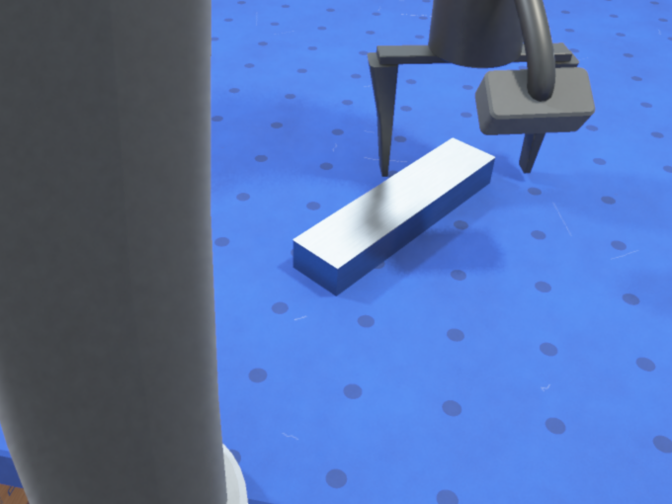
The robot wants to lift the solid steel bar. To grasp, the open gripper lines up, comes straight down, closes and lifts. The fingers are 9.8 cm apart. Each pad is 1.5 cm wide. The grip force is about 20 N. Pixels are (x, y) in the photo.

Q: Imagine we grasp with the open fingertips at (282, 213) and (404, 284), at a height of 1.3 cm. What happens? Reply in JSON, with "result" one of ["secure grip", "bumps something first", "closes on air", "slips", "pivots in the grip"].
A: {"result": "pivots in the grip"}
